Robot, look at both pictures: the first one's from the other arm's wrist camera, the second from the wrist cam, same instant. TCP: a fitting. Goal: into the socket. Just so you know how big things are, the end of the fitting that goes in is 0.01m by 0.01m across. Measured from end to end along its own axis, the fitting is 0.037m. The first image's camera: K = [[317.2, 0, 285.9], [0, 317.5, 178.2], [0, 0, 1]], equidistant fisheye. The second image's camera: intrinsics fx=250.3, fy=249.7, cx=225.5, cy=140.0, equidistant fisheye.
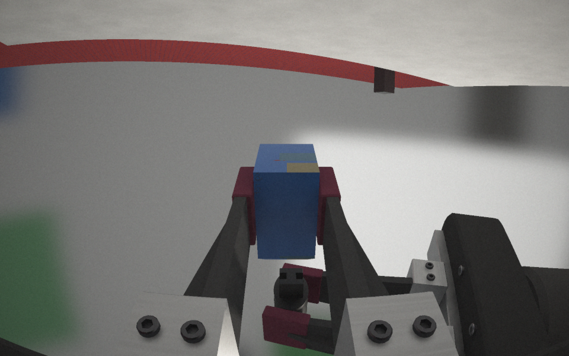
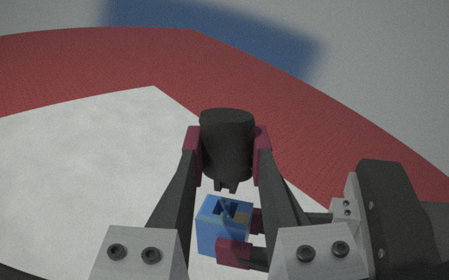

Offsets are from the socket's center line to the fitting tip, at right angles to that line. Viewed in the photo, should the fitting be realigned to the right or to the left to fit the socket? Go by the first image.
Left
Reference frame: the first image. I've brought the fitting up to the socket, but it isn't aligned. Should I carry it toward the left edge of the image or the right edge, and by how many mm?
The left edge, 2 mm
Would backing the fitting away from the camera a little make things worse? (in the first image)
No
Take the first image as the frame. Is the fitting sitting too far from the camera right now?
No
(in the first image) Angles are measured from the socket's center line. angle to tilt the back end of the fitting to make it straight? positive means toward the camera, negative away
+2°
